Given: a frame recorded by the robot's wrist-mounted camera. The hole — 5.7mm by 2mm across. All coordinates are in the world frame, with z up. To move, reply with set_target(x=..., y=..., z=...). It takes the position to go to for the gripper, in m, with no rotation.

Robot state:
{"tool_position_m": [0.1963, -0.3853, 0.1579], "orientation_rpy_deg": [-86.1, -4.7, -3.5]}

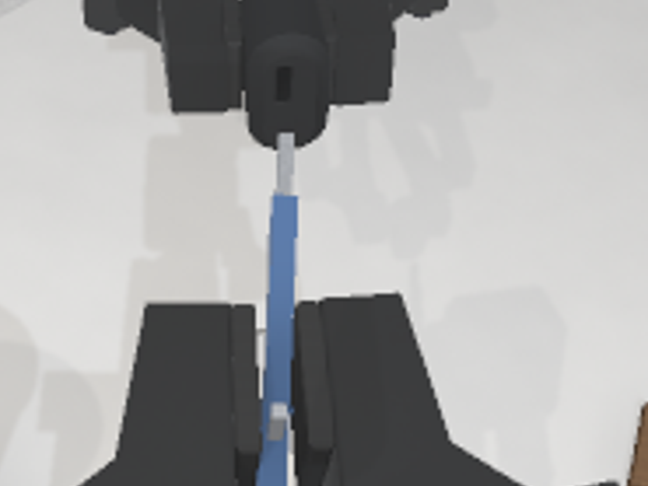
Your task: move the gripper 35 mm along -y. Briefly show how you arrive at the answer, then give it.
Now at [0.1963, -0.3853, 0.1579]
Move by [0.0000, -0.0350, 0.0000]
x: 0.1963 + 0.0000 = 0.1963
y: -0.3853 - 0.0350 = -0.4203
z: 0.1579 + 0.0000 = 0.1579
Answer: set_target(x=0.1963, y=-0.4203, z=0.1579)
